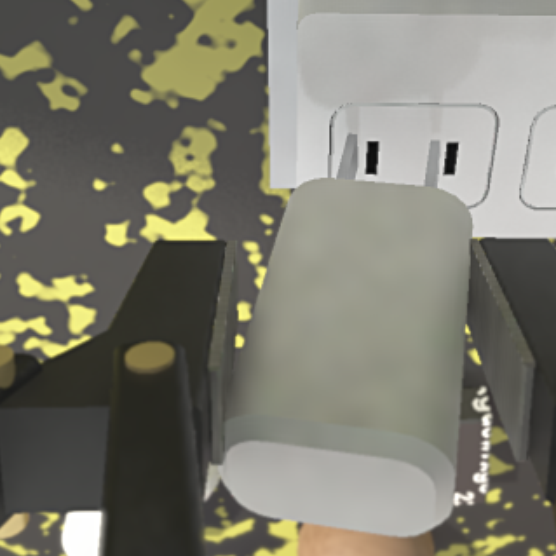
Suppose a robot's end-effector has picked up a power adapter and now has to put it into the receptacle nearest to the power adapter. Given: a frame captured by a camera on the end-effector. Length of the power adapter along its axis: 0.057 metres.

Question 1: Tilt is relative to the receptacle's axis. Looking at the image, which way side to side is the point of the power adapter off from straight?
Right
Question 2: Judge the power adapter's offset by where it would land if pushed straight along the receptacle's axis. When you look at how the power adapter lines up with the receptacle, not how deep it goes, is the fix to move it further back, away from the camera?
Yes
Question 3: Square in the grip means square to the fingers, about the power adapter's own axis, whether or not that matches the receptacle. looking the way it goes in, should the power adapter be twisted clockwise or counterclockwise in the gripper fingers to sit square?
clockwise
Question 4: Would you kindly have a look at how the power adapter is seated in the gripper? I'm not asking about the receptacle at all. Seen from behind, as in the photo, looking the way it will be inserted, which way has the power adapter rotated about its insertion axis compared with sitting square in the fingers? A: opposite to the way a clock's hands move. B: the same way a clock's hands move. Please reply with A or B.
A
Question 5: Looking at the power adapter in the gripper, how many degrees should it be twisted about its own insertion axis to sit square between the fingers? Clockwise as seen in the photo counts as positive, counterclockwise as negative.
4°
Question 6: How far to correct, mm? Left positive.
-2.6 mm
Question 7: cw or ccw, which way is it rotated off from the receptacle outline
ccw
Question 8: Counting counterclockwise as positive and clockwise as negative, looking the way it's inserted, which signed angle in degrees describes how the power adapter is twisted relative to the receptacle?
3°
